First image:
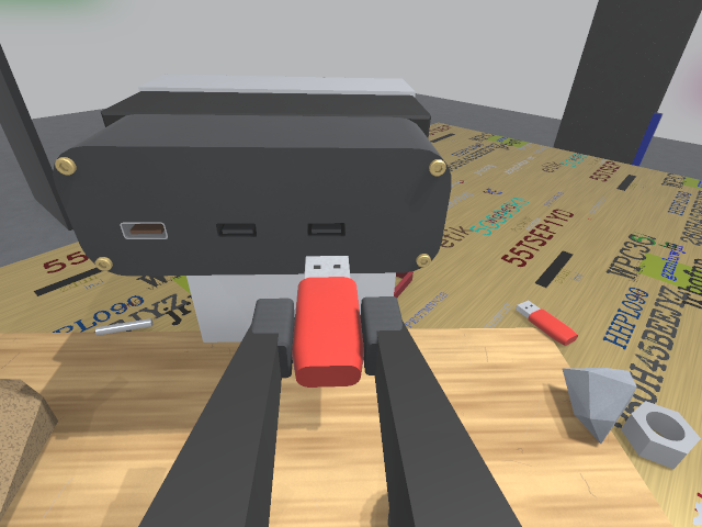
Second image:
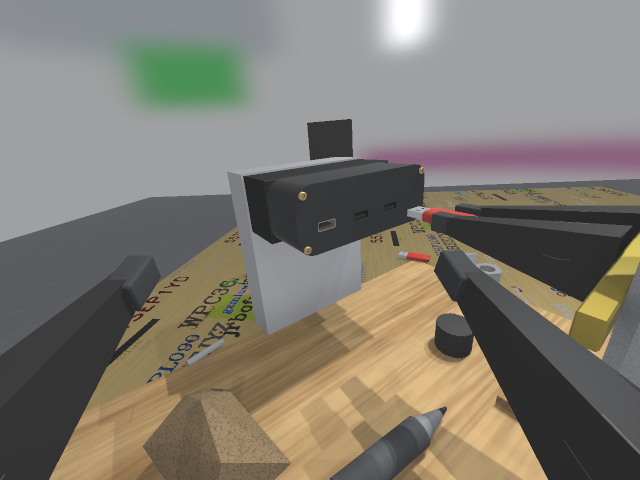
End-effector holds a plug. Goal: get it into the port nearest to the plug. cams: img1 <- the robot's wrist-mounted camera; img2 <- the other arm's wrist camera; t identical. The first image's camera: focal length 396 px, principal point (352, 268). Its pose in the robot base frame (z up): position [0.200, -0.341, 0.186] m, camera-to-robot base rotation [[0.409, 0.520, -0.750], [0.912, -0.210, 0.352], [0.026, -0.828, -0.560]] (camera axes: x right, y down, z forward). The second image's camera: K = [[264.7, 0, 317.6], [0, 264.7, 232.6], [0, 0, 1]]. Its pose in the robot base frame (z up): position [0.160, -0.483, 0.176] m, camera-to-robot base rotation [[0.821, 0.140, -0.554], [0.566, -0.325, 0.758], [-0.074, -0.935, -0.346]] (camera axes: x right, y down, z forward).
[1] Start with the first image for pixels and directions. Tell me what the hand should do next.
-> It's lined up and straight, so slide it straight in.
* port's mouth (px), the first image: (326, 229)
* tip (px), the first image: (327, 262)
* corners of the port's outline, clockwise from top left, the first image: (306, 223), (345, 223), (345, 236), (307, 236)
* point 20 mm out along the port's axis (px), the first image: (326, 264)
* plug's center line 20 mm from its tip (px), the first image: (327, 307)
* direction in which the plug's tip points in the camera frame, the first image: [-0.06, -0.56, 0.83]
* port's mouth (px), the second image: (390, 206)
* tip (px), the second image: (412, 211)
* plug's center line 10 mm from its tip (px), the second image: (426, 213)
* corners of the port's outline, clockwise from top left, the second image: (384, 204), (396, 201), (396, 207), (384, 211)
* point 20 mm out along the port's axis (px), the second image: (413, 211)
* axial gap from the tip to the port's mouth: 19.0 mm
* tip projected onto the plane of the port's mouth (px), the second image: (390, 206)
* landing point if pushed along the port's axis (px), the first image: (326, 230)
